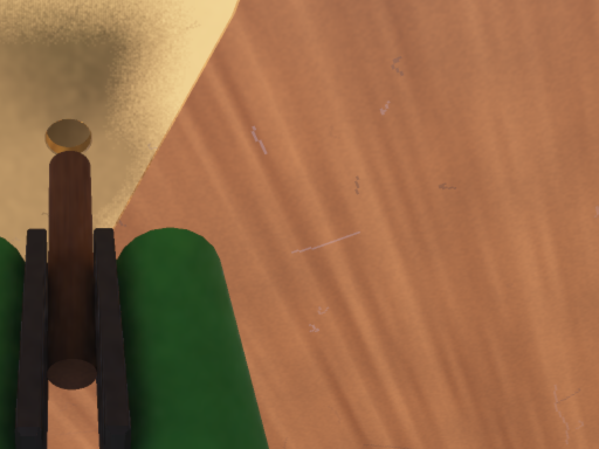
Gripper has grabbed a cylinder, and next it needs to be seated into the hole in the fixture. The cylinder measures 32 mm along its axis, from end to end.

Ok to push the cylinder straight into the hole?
Yes. It's lined up and straight, so slide it straight in.
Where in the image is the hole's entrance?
x=68, y=138
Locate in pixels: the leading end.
x=69, y=167
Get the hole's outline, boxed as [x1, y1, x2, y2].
[46, 120, 91, 156]
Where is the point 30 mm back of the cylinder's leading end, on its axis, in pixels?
x=72, y=362
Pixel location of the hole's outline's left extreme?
x=46, y=138
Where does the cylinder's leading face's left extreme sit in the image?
x=49, y=167
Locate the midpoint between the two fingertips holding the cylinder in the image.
x=70, y=279
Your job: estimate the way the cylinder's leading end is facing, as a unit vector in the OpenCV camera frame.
[-0.03, -0.77, 0.64]
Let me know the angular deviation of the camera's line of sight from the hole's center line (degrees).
37.1 degrees
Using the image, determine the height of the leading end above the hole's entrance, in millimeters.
6 mm
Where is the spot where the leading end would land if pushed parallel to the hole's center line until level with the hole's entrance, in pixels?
x=69, y=136
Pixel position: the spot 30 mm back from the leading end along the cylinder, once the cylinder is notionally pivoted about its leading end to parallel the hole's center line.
x=72, y=358
